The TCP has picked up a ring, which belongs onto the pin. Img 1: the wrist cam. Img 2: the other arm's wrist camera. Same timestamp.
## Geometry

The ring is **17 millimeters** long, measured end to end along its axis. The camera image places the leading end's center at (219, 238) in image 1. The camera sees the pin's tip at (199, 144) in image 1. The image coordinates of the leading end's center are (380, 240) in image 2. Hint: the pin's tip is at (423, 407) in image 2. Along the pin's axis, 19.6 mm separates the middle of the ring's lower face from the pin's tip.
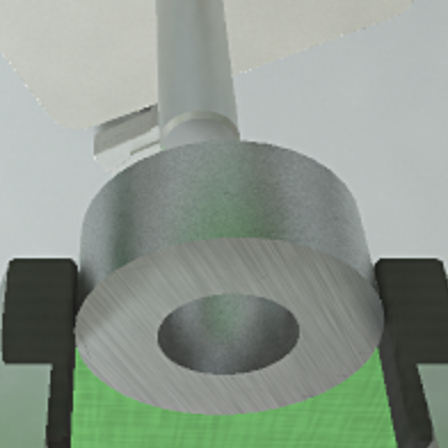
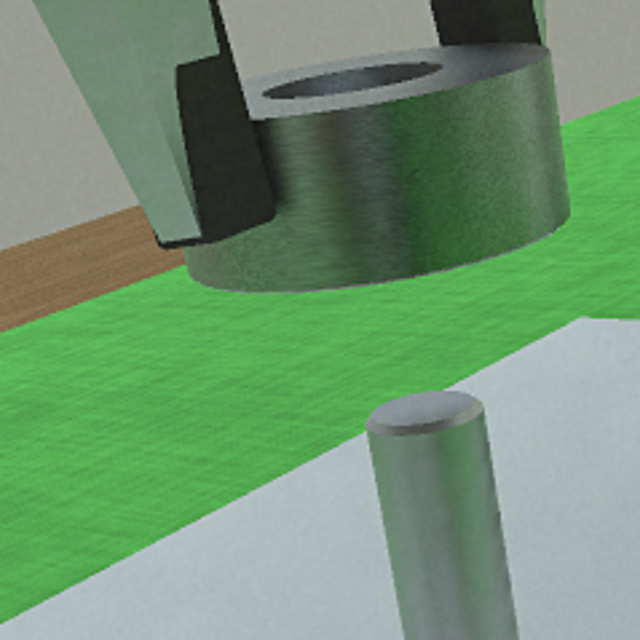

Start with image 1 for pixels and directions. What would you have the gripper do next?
It's lined up and straight, so slide it straight on.
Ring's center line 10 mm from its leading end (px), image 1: (224, 294)
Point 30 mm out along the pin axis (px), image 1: (210, 294)
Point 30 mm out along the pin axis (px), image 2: (378, 138)
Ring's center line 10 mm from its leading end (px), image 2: (364, 146)
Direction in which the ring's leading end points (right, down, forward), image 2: [0.14, 0.92, 0.37]
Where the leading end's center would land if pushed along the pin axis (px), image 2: (409, 413)
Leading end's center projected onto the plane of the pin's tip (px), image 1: (211, 146)
